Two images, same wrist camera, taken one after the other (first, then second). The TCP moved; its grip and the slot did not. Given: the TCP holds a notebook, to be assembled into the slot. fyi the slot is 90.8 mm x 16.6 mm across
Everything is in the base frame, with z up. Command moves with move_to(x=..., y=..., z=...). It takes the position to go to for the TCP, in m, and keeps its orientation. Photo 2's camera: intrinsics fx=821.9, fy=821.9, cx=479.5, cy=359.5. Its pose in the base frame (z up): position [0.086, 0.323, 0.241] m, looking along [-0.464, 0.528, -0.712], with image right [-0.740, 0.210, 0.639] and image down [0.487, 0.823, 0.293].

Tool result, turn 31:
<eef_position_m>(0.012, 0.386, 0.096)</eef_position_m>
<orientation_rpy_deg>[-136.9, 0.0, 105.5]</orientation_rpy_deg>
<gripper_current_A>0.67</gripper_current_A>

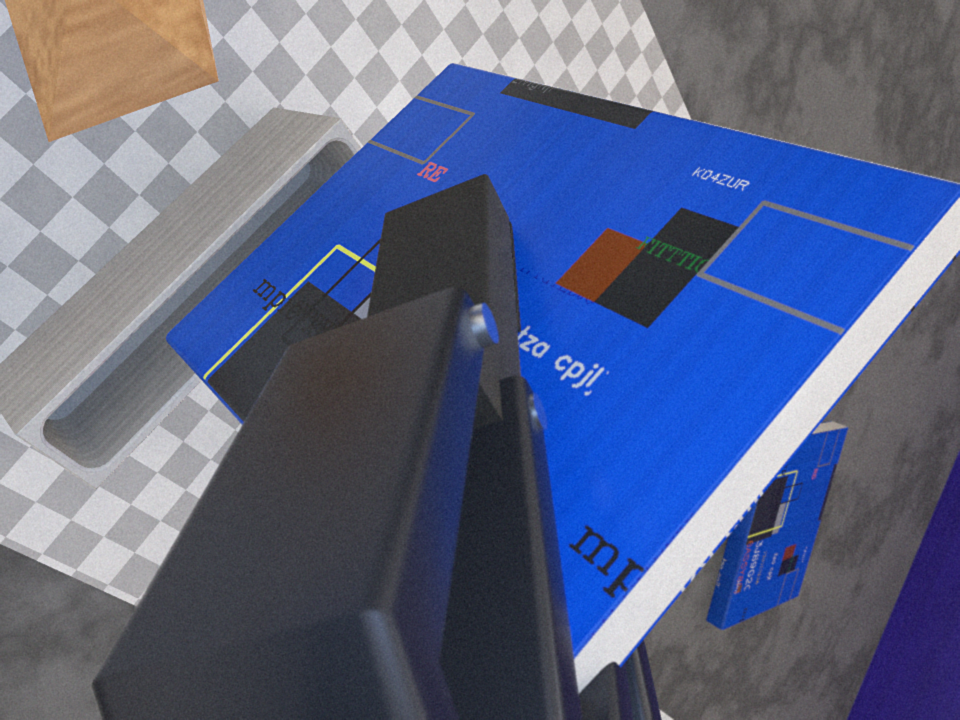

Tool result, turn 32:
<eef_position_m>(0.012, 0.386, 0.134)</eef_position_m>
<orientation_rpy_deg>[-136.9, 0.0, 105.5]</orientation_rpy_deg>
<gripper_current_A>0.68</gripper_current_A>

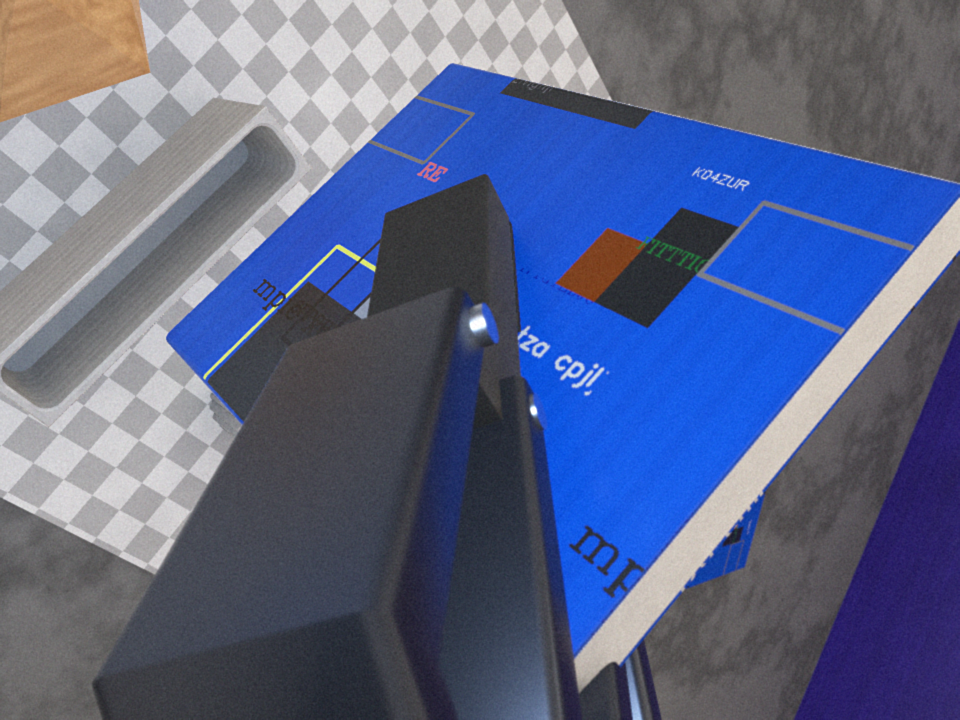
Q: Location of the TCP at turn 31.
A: (0.012, 0.386, 0.096)
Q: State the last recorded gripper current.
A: 0.68 A
